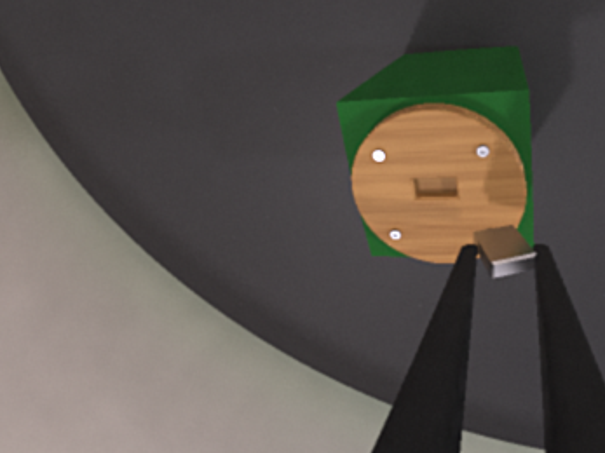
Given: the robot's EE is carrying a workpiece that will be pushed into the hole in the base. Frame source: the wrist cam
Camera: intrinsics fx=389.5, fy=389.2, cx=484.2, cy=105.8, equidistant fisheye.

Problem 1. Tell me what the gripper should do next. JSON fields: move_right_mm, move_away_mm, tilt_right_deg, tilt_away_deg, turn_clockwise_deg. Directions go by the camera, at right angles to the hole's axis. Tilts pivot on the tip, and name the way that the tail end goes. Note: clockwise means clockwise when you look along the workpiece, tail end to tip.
{"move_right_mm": -23.5, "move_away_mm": -6.6, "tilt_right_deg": -18, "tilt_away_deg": 11, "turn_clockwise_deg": -3}
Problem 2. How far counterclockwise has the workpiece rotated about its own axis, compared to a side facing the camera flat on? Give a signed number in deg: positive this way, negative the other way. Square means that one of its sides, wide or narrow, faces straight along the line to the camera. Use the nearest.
-27.0
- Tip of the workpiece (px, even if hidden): (492, 234)
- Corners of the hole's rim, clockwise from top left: (412, 180), (455, 178), (457, 197), (415, 198)
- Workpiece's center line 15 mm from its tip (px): (507, 255)
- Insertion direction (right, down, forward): [0.05, -0.30, 0.95]
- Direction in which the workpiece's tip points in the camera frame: [-0.29, -0.16, 0.94]
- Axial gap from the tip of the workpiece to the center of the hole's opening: 13.4 mm
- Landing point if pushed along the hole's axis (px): (493, 214)
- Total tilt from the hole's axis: 20.6 deg
